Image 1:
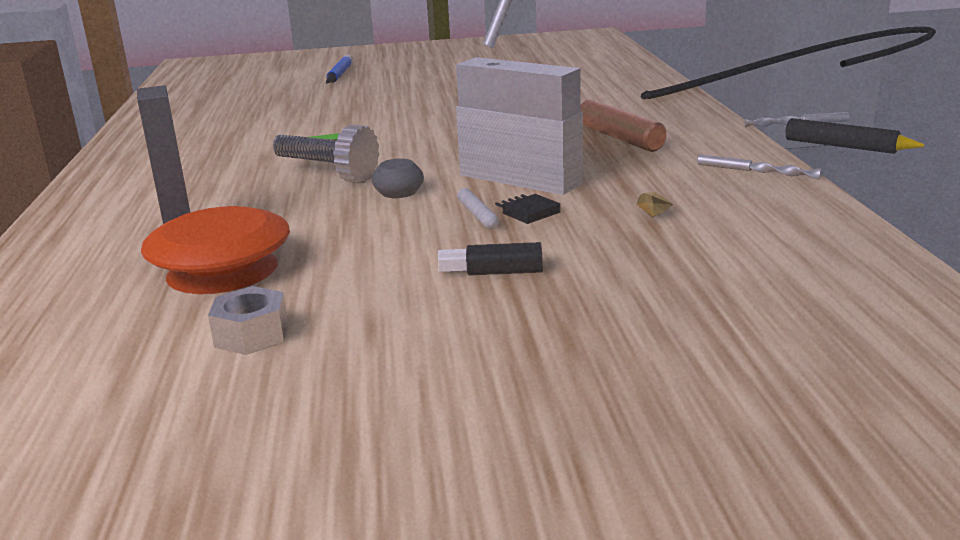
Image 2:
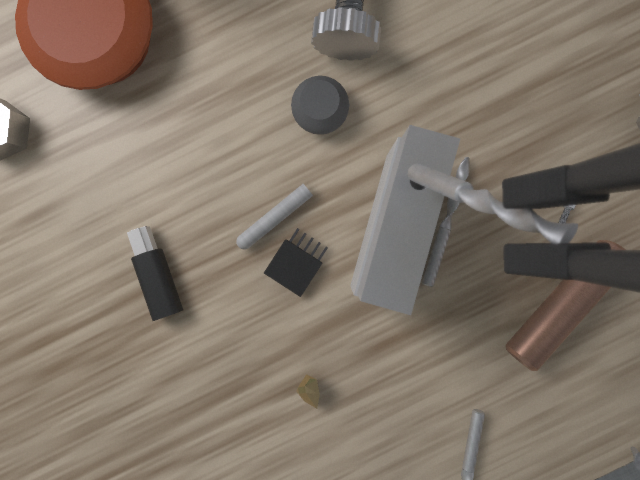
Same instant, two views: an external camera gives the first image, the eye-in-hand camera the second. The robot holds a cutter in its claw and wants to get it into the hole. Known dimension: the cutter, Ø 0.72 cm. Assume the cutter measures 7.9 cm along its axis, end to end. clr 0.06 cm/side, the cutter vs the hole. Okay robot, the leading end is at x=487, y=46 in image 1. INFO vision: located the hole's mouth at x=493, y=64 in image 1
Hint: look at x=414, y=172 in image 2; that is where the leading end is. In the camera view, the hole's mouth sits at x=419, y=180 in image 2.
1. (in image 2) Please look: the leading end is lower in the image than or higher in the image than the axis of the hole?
higher
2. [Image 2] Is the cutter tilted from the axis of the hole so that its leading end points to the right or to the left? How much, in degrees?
left, 18°
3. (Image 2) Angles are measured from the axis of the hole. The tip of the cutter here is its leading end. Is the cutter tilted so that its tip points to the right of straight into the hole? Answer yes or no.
no
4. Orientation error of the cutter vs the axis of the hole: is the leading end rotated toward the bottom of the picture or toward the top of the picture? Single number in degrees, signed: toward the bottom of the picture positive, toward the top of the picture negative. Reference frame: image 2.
-20
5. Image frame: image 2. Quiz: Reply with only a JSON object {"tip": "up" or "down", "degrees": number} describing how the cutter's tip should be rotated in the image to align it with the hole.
{"tip": "down", "degrees": 20}
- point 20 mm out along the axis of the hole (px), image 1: x=491, y=32
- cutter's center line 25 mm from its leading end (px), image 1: x=503, y=8
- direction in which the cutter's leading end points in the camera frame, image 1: [-0.38, 0.90, 0.23]
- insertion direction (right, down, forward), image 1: [0.05, 0.91, 0.42]
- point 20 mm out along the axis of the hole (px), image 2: x=429, y=173
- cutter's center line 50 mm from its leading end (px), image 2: x=492, y=204
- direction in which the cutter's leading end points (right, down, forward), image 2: [-0.29, -0.33, 0.90]
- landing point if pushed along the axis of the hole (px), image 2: x=409, y=176
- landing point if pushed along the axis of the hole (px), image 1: x=488, y=65
